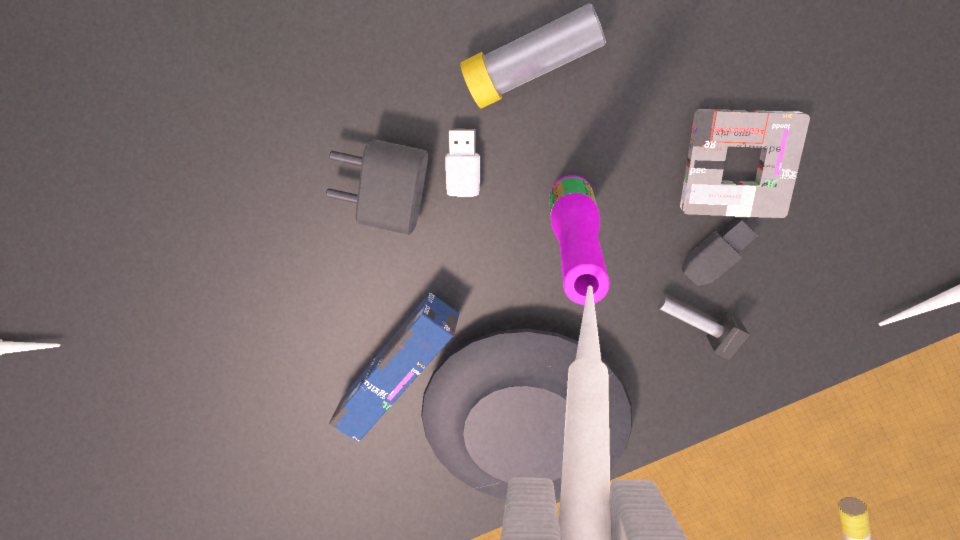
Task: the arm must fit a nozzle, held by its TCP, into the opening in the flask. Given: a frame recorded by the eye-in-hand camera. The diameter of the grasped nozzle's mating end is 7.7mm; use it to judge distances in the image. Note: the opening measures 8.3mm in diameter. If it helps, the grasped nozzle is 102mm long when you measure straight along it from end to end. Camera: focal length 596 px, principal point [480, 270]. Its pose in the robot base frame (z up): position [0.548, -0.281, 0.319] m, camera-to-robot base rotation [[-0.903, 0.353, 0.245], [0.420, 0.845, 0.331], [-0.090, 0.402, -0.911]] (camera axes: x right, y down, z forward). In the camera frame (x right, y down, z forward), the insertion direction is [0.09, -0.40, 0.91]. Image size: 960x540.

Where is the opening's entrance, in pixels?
[586, 285]
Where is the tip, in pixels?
[590, 287]
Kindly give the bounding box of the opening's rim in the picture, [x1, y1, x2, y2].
[573, 273, 599, 296]
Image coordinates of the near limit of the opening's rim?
[584, 273]
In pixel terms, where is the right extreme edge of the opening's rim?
[598, 283]
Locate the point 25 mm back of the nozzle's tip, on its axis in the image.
[588, 335]
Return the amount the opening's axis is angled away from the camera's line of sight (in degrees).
25
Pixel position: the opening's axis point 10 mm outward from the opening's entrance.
[588, 298]
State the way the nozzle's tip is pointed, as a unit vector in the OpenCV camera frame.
[0.17, -0.54, 0.83]
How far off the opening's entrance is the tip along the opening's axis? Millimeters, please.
2.5 mm
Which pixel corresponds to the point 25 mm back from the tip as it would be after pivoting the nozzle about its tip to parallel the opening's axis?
[596, 324]
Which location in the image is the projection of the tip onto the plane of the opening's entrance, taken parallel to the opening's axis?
[589, 284]
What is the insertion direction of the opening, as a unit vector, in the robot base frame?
[0.00, 0.00, -1.00]
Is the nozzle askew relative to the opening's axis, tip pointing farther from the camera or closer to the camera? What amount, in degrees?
8° closer
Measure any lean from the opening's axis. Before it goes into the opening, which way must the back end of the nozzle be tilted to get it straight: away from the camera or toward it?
The back end must be tilted 8° toward the camera.
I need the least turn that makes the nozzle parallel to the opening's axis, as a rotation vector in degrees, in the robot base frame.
[7, -8, 0]
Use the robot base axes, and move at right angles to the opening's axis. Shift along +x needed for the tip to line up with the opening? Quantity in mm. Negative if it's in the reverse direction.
1.0
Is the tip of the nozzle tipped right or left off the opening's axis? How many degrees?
6° right
